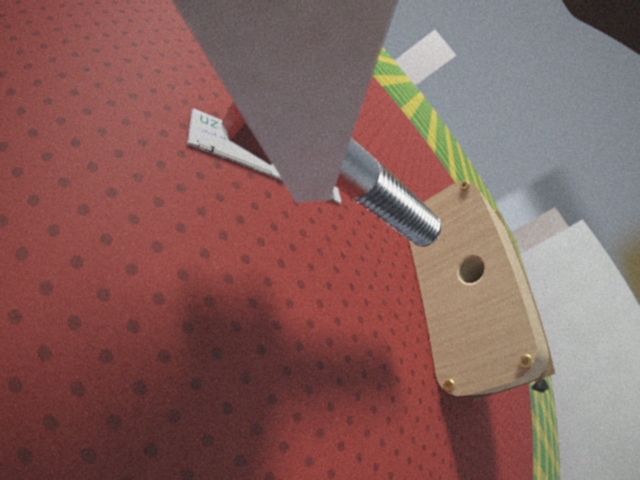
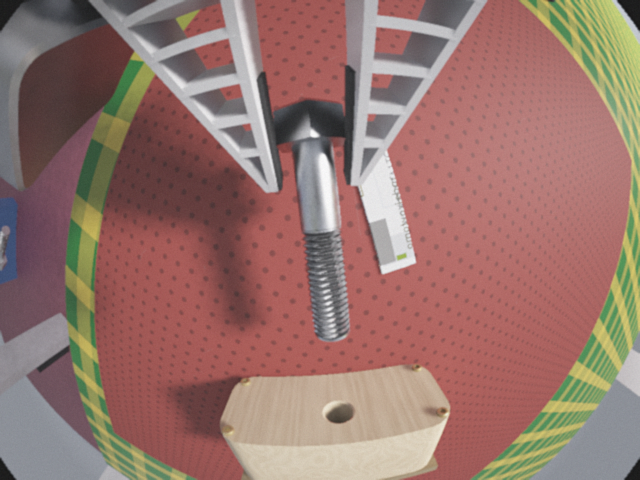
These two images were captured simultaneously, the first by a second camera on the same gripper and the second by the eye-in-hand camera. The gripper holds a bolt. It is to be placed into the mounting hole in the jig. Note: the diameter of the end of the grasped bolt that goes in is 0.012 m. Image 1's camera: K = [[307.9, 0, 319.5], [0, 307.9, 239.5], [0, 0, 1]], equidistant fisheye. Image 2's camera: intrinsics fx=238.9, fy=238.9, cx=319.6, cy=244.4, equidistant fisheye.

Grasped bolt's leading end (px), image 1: (426, 230)
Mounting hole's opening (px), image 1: (470, 269)
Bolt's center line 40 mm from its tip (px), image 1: (347, 166)
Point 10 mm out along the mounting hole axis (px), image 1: (462, 261)
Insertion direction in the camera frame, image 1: [0.73, 0.38, 0.57]
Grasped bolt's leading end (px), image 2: (332, 332)
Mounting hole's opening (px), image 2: (338, 411)
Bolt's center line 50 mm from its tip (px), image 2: (315, 174)
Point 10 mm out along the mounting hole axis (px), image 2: (338, 396)
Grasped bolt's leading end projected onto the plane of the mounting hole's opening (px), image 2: (337, 412)
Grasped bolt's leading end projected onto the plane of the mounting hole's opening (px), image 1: (472, 270)

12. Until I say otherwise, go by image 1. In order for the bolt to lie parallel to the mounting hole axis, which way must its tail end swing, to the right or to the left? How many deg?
Left, 2°

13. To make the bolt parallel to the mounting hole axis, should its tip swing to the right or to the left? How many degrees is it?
Right, 2°

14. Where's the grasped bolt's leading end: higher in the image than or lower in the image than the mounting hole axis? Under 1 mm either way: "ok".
ok

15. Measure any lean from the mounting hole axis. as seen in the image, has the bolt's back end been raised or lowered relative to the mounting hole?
it's been lowered.

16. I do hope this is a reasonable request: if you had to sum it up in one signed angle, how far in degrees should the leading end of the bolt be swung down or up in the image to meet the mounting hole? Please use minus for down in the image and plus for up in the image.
-2°
